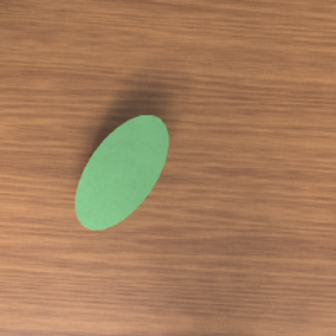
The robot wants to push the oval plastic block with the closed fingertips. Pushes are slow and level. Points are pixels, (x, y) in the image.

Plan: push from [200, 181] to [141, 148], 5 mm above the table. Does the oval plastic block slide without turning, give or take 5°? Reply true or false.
false
